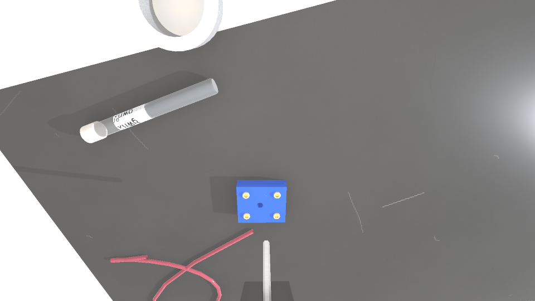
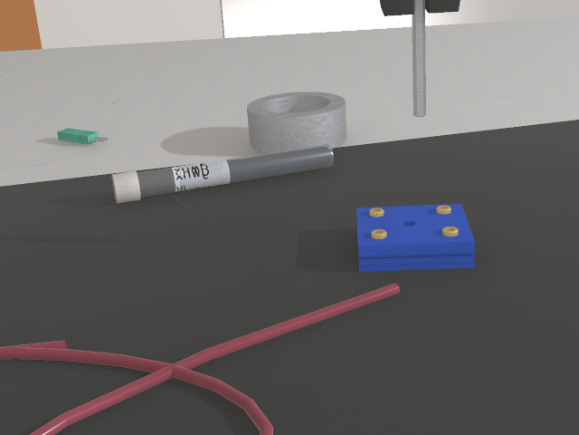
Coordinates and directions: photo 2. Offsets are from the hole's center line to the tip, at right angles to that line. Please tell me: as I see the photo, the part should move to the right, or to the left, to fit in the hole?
To the left
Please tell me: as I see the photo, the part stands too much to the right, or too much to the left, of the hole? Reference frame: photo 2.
Too much to the right
